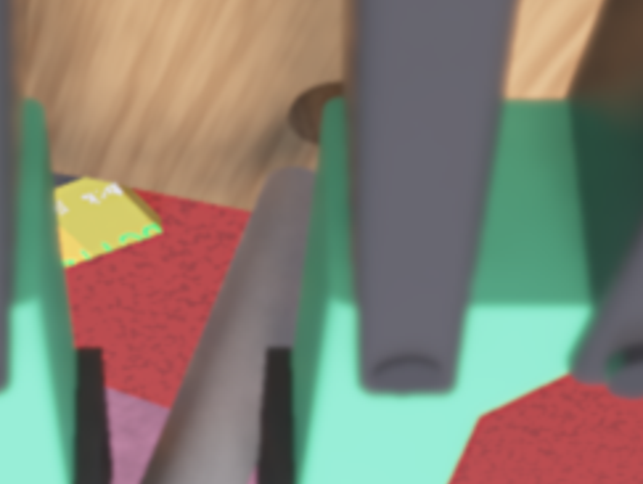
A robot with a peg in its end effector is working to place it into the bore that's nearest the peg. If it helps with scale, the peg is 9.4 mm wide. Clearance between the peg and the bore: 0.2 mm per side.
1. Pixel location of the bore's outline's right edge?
x=384, y=111

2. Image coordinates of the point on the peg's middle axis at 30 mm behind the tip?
x=206, y=451

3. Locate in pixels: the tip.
x=307, y=199

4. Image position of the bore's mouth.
x=335, y=114

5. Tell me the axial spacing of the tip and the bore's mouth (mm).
10.4 mm

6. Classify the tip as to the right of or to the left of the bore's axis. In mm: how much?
left, 3.2 mm

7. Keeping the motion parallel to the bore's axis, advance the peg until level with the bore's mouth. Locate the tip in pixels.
x=304, y=115

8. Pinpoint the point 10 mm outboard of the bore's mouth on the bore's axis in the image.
x=339, y=196

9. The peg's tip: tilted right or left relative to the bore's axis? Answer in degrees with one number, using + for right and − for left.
20

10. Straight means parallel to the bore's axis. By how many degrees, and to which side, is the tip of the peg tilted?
20° to the right

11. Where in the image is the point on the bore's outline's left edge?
x=287, y=118
